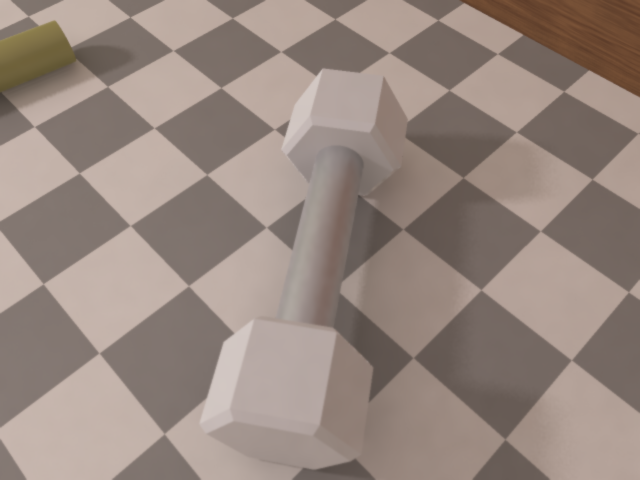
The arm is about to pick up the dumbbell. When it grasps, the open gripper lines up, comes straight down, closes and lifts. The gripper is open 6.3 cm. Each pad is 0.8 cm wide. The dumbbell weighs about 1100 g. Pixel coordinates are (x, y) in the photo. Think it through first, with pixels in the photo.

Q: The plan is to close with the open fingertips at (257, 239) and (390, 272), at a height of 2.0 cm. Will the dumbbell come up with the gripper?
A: Way in: clear.
The fingers overlap it by 1.9 cm from their tips.
Width at the pads: 2.4 cm
Once gripped, the pads press on it about 5° from head-on.
Weight: about 1100 g
Center of mass: (321, 245), 0.1 cm horizontally from the middle of where it's gripped
The pads can hold that.
Answer: Yes.
